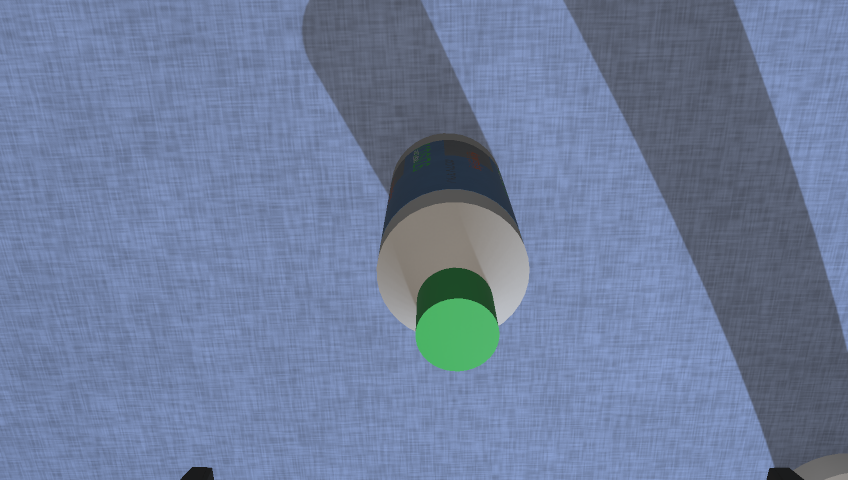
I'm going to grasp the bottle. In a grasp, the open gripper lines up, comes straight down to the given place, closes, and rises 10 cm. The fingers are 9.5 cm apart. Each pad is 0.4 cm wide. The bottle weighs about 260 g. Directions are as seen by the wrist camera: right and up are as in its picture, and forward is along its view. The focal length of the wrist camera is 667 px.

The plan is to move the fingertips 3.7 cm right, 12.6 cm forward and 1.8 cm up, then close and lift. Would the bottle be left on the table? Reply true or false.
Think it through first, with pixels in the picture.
Open fingertips: (425, 302) and (688, 302)
Their height above the table: 13.6 cm
Way in: a finger hits the bottle at (423, 338).
Answer: true
